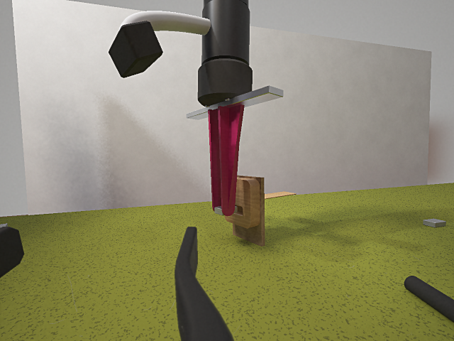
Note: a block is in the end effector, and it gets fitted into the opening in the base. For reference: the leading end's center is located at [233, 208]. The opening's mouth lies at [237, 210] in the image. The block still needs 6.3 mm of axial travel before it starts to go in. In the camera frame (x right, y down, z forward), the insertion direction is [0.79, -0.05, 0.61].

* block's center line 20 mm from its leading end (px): [218, 211]
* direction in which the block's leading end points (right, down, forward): [0.79, -0.05, 0.61]
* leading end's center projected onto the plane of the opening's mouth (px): [237, 207]
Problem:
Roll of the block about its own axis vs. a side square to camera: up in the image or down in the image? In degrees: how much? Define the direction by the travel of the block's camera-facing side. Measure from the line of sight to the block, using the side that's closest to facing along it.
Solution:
Unclear from this view: somewhere between 13° down and 42° down. A closer look or another angle would help.
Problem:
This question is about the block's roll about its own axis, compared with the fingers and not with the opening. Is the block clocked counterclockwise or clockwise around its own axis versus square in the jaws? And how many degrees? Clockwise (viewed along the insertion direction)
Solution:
Can't tell exactly from this view: probably between 21° clockwise and 8° counterclockwise. A closer look or another angle would help.
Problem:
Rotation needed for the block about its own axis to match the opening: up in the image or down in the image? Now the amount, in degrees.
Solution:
Hard to tell from this view: probably between 9° up and 20° down. I'd look again from closer, or from another side.
